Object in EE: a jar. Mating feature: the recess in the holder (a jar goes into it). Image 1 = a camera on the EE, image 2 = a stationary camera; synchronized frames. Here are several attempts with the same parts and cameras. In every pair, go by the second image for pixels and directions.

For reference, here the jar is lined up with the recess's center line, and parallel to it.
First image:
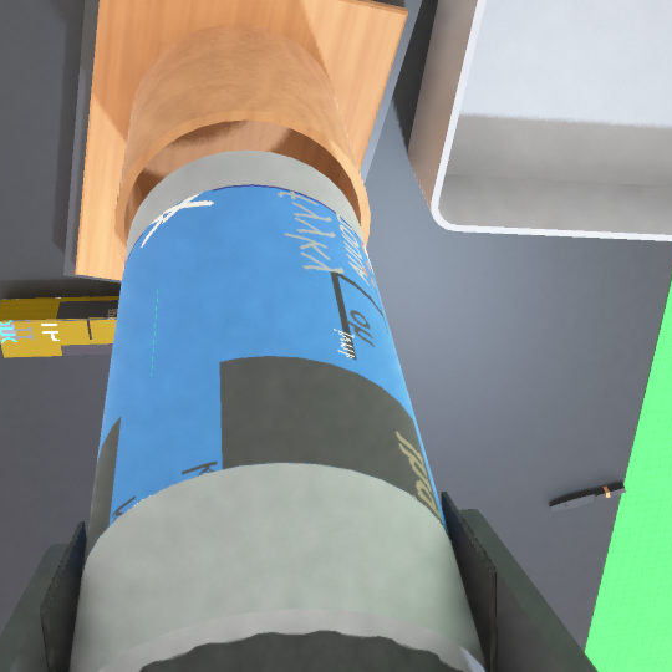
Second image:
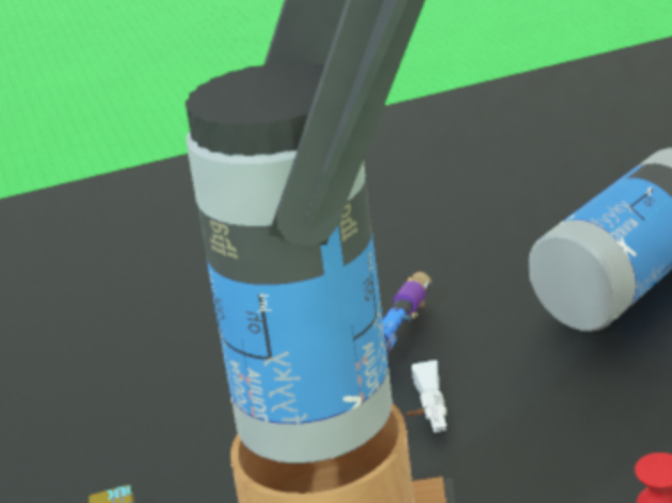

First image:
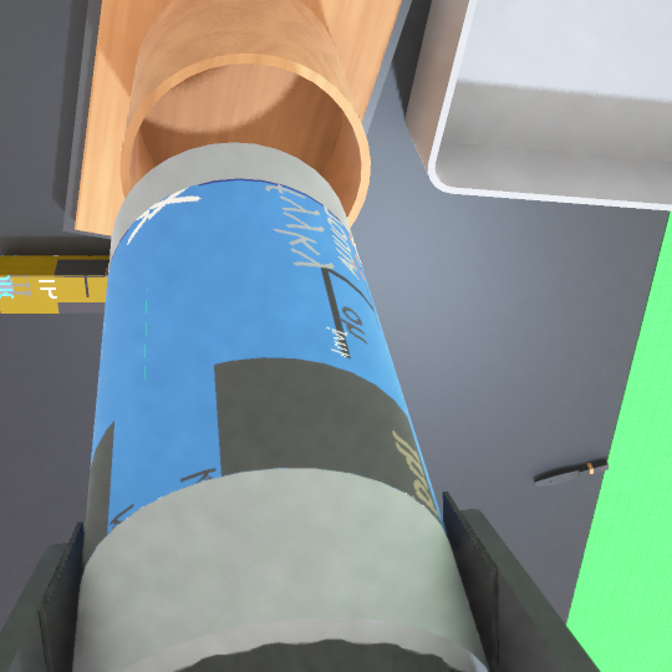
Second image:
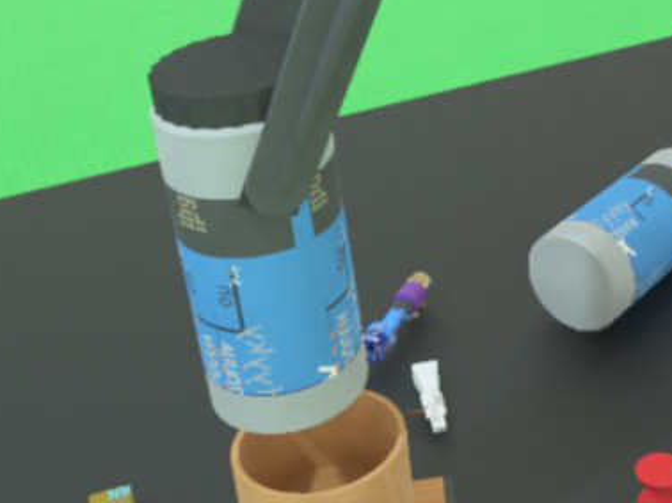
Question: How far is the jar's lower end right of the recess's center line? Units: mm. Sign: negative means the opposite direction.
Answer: -7.8
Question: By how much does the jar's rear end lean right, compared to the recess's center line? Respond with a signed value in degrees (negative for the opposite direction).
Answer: -1
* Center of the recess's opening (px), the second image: x=319, y=439
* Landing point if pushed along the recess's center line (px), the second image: x=299, y=436

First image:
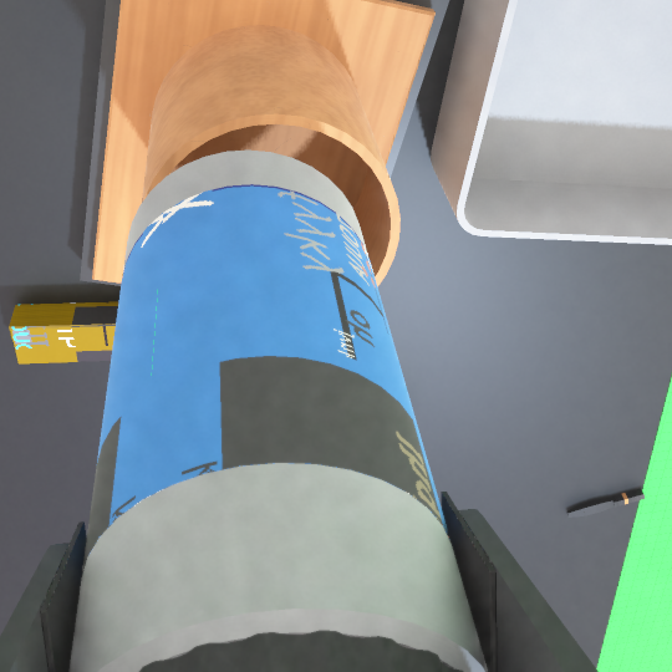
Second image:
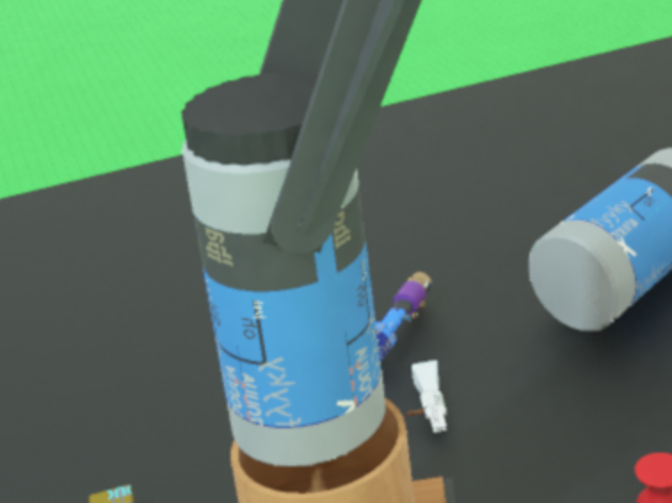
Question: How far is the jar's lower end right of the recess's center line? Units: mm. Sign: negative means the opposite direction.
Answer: -2.4
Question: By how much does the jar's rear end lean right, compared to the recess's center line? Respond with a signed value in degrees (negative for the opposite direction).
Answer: 0
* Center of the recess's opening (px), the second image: x=319, y=439
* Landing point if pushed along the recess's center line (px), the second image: x=311, y=429

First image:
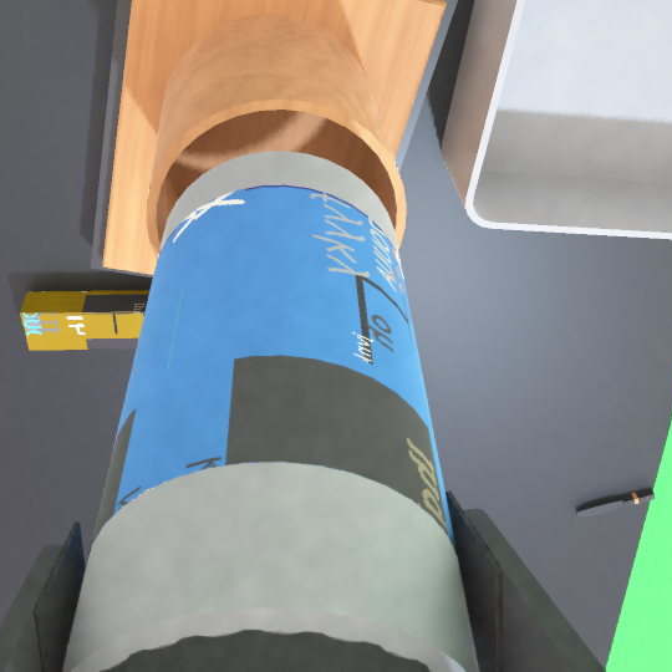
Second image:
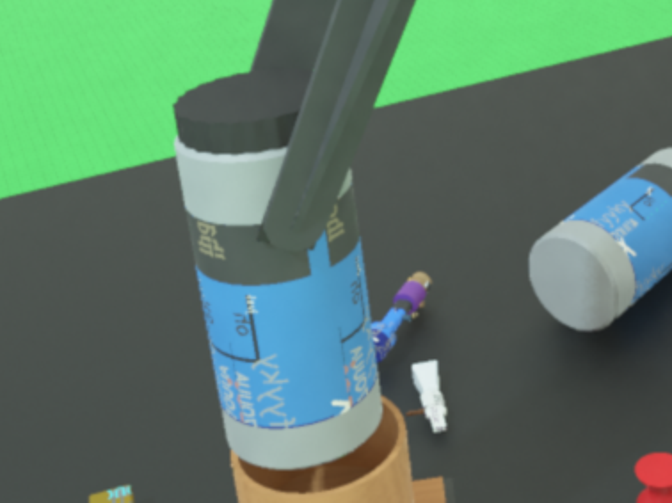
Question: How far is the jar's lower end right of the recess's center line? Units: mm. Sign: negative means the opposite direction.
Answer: -4.3
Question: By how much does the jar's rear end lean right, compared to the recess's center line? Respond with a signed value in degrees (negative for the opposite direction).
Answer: 0
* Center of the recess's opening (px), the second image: x=319, y=439
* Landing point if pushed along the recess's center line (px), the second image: x=308, y=442

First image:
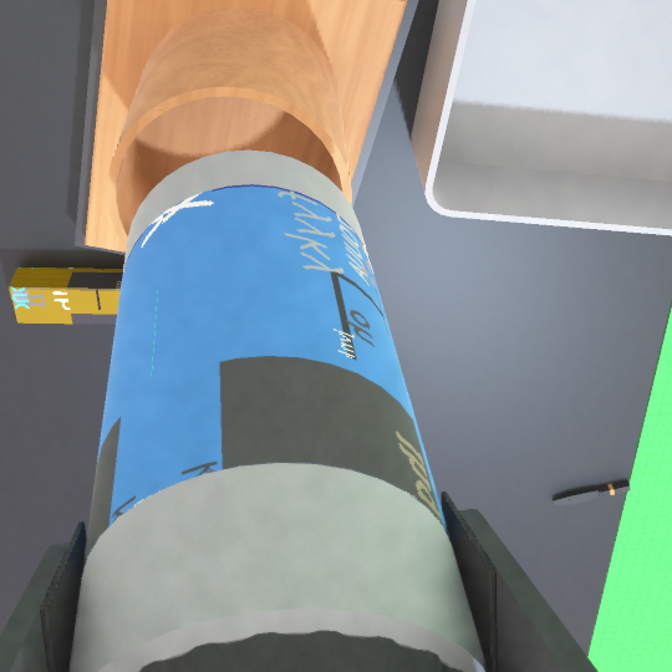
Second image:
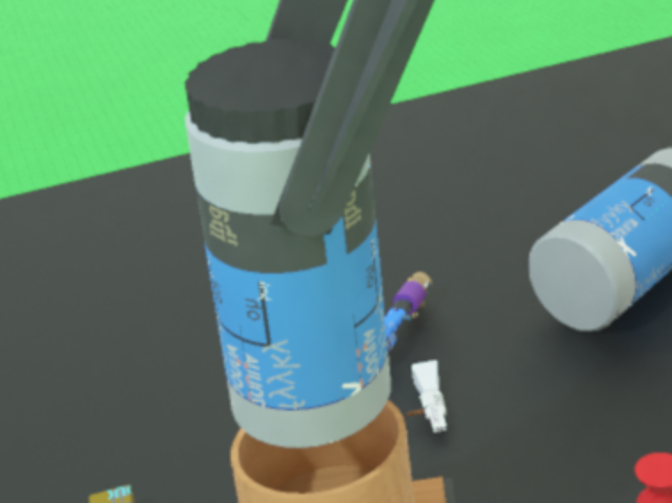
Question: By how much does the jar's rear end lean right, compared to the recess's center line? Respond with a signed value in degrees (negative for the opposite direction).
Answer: 1
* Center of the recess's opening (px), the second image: x=319, y=439
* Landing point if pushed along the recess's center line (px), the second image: x=319, y=447
